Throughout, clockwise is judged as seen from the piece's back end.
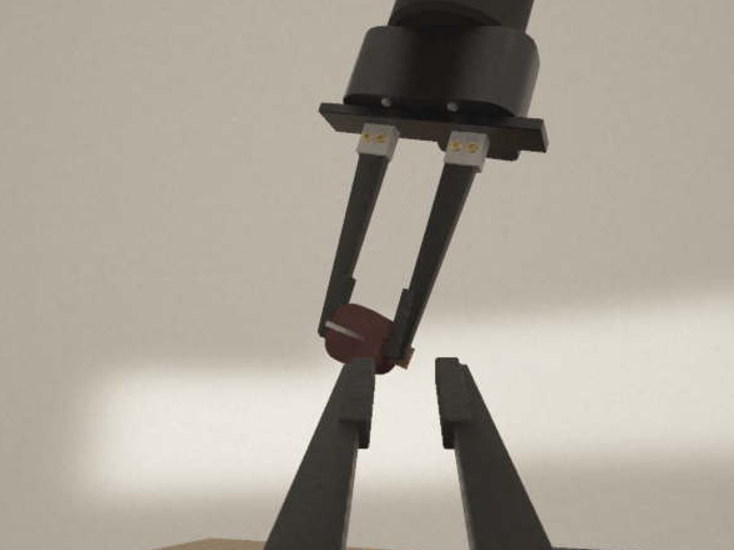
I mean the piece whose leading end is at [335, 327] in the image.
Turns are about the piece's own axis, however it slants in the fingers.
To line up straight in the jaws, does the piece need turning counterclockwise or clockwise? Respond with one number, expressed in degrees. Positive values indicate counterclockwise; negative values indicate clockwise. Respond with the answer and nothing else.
-6
